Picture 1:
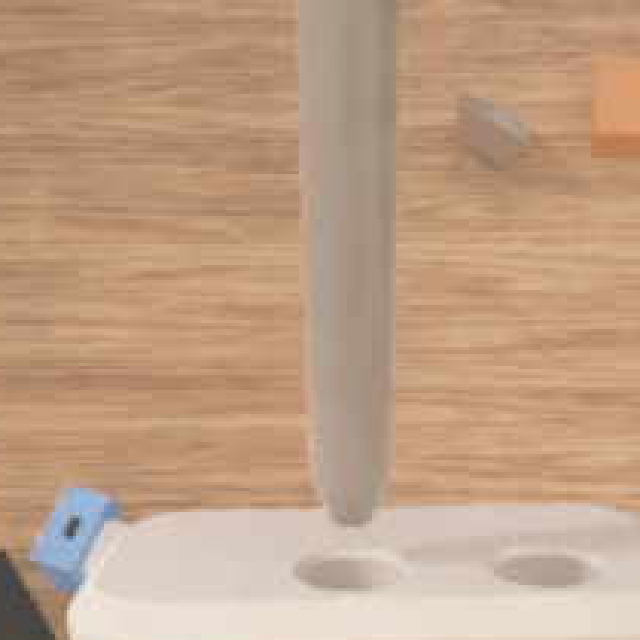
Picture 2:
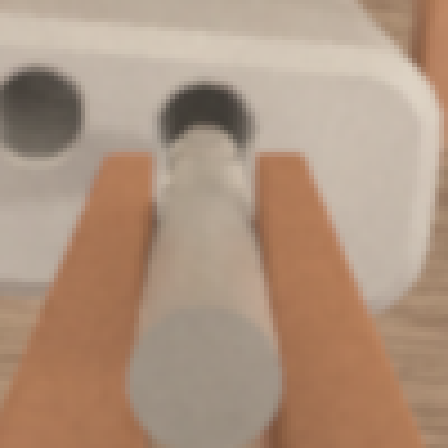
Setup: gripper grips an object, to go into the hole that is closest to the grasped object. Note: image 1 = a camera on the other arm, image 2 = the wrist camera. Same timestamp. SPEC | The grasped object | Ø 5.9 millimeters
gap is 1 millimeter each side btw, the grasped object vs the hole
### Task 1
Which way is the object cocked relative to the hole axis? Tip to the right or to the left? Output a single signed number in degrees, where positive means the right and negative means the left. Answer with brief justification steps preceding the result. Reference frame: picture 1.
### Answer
Tip at (350, 518)
20 mm back along its center line: (349, 216)
If it were straight, that would be at (339, 212)
The difference has a component of 9.5 px to the right
At about 16.0 px/mm, that's 9.5 / 16.0 = 0.6 mm
Its rear end leans asin(0.6 / 20) = 2° that way, so its tip points to the left
Answer: -2
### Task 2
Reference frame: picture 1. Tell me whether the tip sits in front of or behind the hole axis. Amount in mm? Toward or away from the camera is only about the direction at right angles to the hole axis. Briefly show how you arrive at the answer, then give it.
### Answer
Picture 1: tip at (350, 518), hole at (353, 568)
Picture 2: tip at (204, 157), hole at (203, 130)
Let g be the gap along the axis, d the offset away from picture 1's camera, and s the offset to the right in picture 1
s ≈ -0.1 mm
In picture 1 it looks 3.6 mm out along the axis: 0.94 g + 0.35 d = 3.6
In picture 2 it looks 2.2 mm out along the axis: 0.21 g + 0.96 d - 0.16 s = 2.2
Solving: g = 3.2 mm, d = 1.6 mm
Answer: behind, 1.6 mm
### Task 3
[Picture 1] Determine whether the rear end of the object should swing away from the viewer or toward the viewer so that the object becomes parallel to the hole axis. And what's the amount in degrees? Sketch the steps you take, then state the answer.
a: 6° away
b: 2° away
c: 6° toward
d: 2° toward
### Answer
If it were straight, the object would be seen about 72° from end-on
It's seen about 66° from end-on
Its rear end leans 72 - 66 = 6° toward the viewer, so its tip points away from the viewer
Answer: a
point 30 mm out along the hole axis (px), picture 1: (336, 87)
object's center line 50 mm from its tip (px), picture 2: (204, 274)
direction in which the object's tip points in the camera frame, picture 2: [-0.04, -0.13, 0.99]
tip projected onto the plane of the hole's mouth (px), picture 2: (203, 148)
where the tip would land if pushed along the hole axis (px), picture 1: (352, 561)
